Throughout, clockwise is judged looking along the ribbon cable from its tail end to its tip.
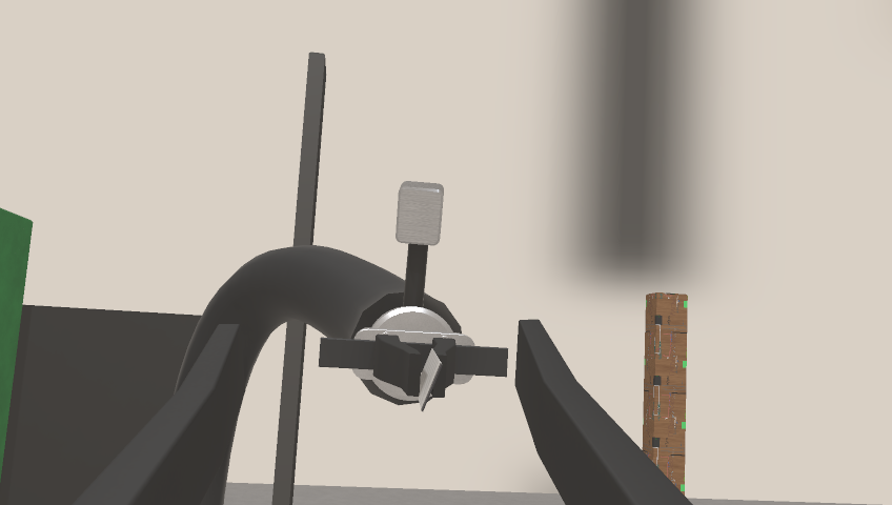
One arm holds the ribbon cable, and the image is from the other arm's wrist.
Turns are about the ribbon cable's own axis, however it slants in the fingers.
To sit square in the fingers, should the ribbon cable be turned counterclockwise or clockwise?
clockwise
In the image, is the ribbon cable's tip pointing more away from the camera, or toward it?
toward
